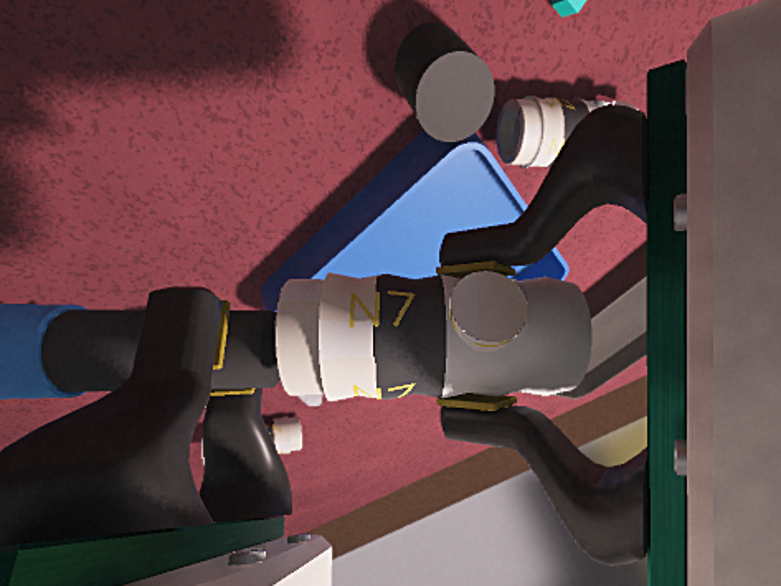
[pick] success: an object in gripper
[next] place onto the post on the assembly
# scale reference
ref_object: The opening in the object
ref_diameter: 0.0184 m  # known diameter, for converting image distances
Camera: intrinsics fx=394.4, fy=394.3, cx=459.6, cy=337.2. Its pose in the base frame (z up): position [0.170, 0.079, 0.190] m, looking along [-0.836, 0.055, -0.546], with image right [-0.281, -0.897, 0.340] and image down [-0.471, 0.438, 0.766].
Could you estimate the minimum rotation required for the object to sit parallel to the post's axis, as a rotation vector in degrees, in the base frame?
[0, 0, 0]
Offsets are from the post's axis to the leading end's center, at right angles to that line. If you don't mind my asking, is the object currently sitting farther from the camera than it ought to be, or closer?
closer
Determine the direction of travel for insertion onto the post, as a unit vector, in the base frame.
[0.40, 0.88, -0.25]
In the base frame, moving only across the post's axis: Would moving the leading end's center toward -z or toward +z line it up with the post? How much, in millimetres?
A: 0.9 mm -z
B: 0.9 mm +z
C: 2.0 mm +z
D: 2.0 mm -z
A
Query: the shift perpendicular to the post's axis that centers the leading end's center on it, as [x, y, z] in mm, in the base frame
[-5.2, 2.1, -0.9]
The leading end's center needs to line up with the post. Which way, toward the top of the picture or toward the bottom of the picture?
Down
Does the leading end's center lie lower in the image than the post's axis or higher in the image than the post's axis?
Higher
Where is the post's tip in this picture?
x=273, y=349
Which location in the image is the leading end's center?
x=292, y=337
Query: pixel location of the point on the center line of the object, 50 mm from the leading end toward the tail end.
x=513, y=336
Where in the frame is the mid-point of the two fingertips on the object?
x=449, y=336
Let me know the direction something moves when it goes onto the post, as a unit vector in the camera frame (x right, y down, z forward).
[-0.99, 0.00, -0.15]
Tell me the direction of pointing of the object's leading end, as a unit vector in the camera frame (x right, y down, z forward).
[-0.99, 0.00, -0.15]
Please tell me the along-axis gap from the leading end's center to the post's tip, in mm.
5.3 mm
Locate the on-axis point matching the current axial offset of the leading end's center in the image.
x=298, y=348
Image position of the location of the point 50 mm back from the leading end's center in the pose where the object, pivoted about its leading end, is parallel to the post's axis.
x=513, y=336
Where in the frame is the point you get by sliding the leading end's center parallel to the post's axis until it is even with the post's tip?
x=266, y=337
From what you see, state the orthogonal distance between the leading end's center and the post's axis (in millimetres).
5.6 mm
